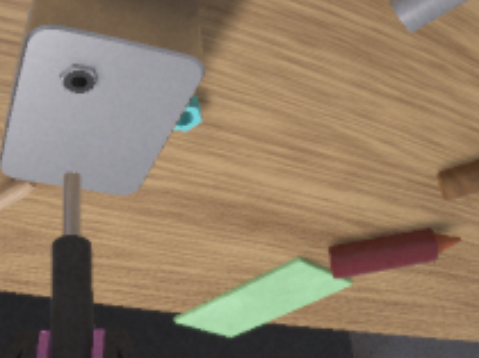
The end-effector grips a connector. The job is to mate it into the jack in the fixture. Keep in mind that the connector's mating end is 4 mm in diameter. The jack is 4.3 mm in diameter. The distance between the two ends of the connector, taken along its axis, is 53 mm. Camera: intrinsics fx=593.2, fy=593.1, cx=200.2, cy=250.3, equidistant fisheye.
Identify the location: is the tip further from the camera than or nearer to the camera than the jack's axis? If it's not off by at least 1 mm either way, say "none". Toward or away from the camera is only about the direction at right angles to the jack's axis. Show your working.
Tip at (72, 174), jack at (79, 82)
Gap along the axis ≈ 29.1 mm
Pushed straight in, it lands at (79, 81)
Its miss has a component of 0.3 px nearer to the camera
Scale that way ≈ 2.78 px/mm
Offset = 0.3 / 2.78 = 0.1 mm
So: none
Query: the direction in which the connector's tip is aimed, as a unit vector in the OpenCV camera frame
[-0.11, -0.87, 0.48]
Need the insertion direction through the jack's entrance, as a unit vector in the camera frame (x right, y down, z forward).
[-0.07, -0.88, 0.48]
